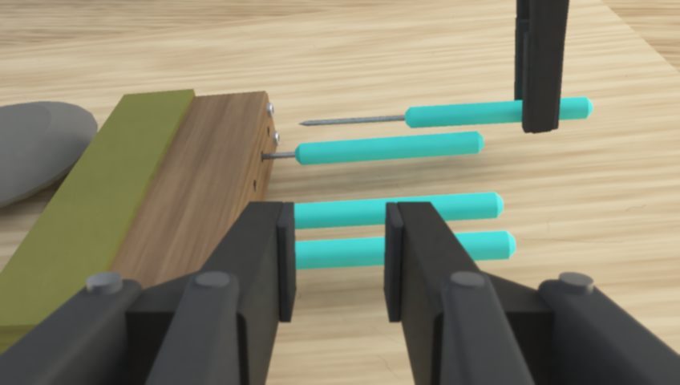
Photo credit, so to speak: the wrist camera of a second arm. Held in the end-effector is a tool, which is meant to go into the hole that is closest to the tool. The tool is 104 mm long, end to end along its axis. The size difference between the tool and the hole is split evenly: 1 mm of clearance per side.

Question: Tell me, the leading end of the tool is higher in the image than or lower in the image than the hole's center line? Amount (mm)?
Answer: higher, 2.0 mm

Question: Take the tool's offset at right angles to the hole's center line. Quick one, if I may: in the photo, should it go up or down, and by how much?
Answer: Down, 2.0 mm

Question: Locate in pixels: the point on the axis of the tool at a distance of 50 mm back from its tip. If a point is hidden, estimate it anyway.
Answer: (434, 116)

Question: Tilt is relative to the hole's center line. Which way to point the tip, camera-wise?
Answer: Toward the camera.

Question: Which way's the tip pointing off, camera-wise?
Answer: Away from the camera.

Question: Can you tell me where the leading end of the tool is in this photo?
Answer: (298, 123)

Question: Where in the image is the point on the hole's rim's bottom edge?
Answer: (269, 136)

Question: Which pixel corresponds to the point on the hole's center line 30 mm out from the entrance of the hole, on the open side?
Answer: (348, 125)

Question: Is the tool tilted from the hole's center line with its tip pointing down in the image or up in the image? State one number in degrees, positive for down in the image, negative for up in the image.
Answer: -1

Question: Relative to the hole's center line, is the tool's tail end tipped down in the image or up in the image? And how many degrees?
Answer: down, 1°

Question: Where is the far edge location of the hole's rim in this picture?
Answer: (269, 131)

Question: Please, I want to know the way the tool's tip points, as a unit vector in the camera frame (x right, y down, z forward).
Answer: [-0.99, 0.04, 0.12]

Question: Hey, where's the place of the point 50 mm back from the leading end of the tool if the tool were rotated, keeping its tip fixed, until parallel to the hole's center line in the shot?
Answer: (433, 114)

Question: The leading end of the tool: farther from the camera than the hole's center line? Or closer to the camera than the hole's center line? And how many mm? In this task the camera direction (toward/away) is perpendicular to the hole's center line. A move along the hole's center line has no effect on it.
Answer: closer, 1.0 mm

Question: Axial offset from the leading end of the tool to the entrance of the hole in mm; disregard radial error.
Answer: 11.6 mm
